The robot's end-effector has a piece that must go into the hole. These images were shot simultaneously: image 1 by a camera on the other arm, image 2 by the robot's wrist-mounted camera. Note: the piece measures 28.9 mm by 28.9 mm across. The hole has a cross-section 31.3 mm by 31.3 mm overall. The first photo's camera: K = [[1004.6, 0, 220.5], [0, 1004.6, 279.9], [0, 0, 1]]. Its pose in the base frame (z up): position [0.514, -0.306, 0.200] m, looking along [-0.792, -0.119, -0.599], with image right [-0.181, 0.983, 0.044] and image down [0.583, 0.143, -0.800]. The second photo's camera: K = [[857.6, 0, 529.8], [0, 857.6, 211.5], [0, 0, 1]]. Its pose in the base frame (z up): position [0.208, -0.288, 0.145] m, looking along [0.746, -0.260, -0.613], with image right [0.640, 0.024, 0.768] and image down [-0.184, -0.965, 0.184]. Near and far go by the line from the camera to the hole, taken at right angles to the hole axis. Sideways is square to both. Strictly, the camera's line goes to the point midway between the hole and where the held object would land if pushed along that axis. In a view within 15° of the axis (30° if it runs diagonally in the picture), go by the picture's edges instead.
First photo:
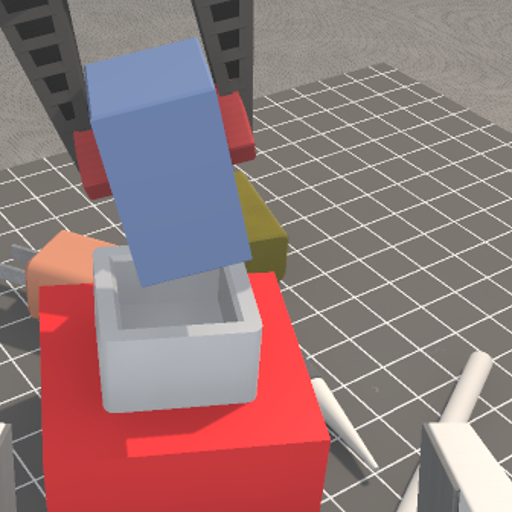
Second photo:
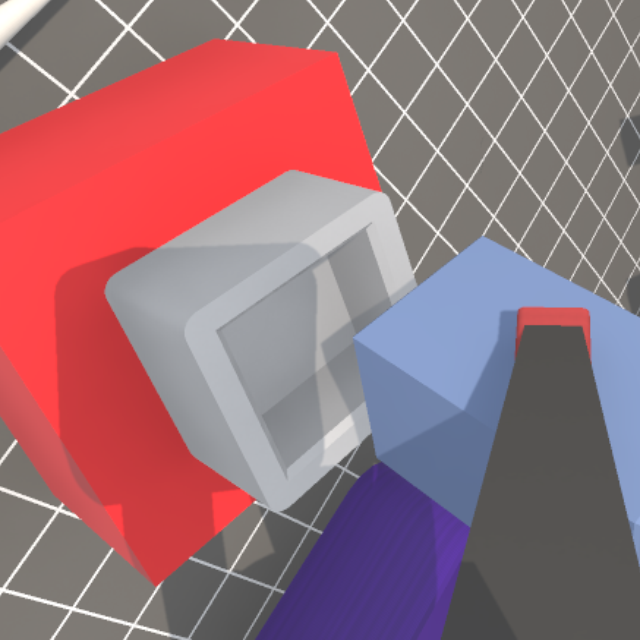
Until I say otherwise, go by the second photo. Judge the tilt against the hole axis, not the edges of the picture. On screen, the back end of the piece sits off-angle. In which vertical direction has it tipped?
Down

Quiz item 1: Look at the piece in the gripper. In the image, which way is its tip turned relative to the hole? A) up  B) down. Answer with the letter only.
A

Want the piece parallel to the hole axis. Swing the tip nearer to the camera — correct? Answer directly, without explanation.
no

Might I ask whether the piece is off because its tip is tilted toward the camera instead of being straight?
Yes

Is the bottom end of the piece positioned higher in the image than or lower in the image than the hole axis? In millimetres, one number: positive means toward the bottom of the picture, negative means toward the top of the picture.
-7

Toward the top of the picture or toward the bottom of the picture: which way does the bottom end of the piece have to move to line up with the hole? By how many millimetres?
down, 7 mm

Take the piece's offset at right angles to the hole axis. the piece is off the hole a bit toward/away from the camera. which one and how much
away, 1 mm

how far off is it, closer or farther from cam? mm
farther, 1 mm
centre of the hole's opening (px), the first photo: (174, 287)
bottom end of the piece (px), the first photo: (189, 243)
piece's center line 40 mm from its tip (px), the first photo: (155, 111)
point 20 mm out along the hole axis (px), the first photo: (175, 227)
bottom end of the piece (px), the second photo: (426, 345)
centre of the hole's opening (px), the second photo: (331, 349)
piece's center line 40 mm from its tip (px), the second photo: (629, 472)
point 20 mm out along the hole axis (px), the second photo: (408, 384)
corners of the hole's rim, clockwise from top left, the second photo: (225, 332), (370, 230), (415, 363), (291, 471)
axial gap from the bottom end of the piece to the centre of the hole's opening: 19 mm
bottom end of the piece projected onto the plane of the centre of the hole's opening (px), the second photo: (352, 315)
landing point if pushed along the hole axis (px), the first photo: (188, 300)

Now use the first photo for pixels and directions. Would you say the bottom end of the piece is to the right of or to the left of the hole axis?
right

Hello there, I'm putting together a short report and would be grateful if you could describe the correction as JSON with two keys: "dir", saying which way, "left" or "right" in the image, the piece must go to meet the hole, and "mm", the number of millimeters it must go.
{"dir": "left", "mm": 4}
